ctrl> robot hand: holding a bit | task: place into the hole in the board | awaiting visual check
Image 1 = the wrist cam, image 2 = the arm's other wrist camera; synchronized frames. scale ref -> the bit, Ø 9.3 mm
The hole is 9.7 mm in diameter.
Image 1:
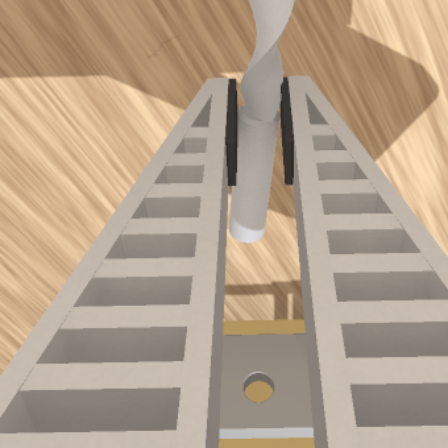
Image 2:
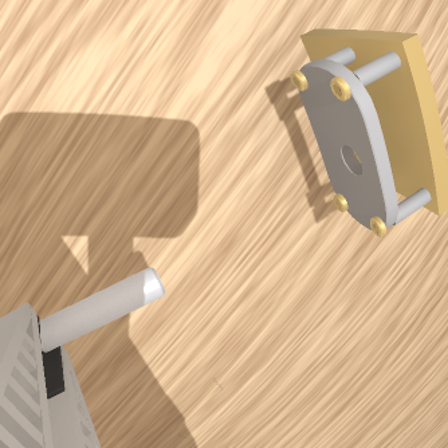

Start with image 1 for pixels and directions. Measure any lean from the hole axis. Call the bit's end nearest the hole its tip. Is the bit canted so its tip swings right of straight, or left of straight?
Left
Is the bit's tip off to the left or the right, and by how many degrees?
The left, 6°
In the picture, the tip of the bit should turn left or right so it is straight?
right
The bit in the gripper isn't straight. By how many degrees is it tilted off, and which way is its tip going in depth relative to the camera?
3°, tip away from the camera
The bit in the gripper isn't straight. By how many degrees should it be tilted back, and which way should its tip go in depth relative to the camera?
3°, tip toward the camera
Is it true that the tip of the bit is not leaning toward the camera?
Yes
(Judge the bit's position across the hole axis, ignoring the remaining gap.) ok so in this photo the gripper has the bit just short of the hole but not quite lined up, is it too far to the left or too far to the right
too far to the left
